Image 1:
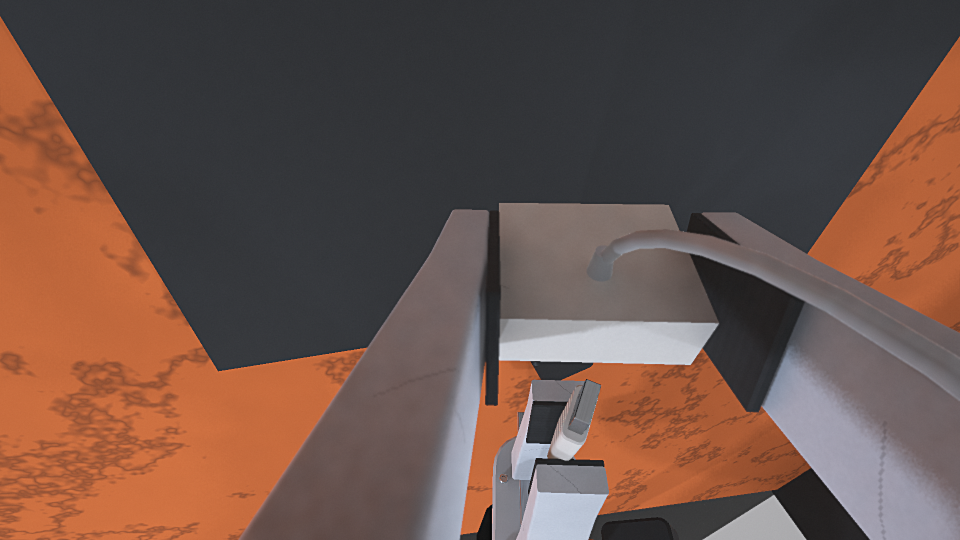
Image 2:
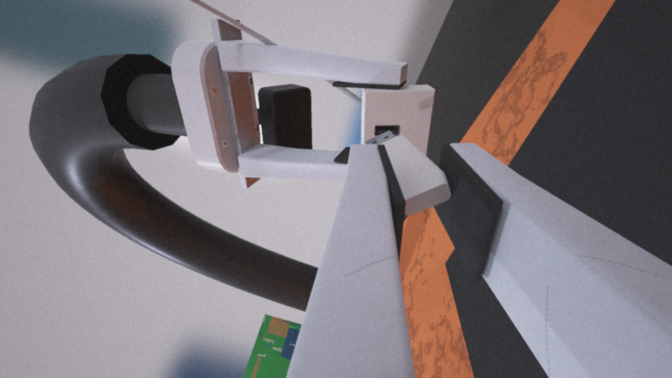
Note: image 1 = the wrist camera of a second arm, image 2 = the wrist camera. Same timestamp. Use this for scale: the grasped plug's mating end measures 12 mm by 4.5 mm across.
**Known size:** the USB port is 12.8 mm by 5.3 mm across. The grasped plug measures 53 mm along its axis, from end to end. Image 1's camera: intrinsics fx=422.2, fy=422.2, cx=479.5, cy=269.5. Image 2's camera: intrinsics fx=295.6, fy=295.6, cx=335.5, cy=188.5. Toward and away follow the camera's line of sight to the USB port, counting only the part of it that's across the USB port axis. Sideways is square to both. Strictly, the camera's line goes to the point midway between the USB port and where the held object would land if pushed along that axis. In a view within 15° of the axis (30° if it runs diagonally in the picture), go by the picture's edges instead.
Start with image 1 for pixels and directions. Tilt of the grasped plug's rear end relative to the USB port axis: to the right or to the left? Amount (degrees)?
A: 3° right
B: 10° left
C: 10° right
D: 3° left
D
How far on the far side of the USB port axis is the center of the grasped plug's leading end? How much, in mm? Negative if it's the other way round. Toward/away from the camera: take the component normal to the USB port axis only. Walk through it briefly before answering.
Image 1: tip at (588, 400), USB port at (586, 317)
Image 2: tip at (378, 140), USB port at (387, 130)
Let g be the gap along the axis, d the offset away from image 1's camera, and s the offset to the right in image 1
s ≈ 7.0 mm
In image 1 it looks 22.0 mm out along the axis: 0.62 g - 0.78 d + 0.04 s = 22.0
In image 2 it looks -5.0 mm across the axis (right is positive): 1.0 d + 0.06 s = -5.0
Solving: g = 28.2 mm, d = -5.4 mm
=> -5.4
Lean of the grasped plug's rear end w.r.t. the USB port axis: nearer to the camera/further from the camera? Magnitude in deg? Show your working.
Tip at (588, 400)
50 mm back along its center line: (561, 442)
If it were straight, that would be at (563, 463)
The difference has a component of 17.9 px further from the camera
At about 2.66 px/mm, that's 17.9 / 2.66 = 6.7 mm
Its rear end leans asin(6.7 / 50) = 8° that way, so its tip points nearer to the camera
=> Further, 8°
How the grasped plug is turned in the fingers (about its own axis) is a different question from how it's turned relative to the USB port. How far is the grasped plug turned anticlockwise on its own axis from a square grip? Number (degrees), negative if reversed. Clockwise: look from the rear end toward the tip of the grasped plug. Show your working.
Across its tip, its midline runs from (580, 397) to (596, 404)
Square in the fingers, that would run from (579, 400) to (596, 401)
So it's rolled about 22° anticlockwise
=> 22
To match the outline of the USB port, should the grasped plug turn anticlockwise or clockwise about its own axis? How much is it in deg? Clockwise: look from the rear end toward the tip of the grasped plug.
Clockwise, 22°
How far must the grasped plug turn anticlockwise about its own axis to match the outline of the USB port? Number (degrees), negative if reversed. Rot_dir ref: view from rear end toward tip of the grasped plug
-22
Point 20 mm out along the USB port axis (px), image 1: (573, 360)
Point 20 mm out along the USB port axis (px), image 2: (392, 143)
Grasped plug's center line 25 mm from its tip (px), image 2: (396, 161)
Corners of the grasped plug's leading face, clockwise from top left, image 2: (364, 141), (389, 130), (392, 138), (368, 150)
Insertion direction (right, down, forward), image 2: [0.02, -0.47, 0.88]
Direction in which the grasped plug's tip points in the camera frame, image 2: [-0.13, -0.47, 0.87]
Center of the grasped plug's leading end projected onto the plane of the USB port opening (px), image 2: (372, 122)
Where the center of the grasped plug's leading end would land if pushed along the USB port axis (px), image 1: (609, 344)
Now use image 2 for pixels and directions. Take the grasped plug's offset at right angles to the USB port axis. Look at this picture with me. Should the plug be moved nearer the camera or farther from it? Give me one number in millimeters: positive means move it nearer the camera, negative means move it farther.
-7.1 mm
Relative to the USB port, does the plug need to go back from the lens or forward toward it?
Back from the lens, 7.1 mm.
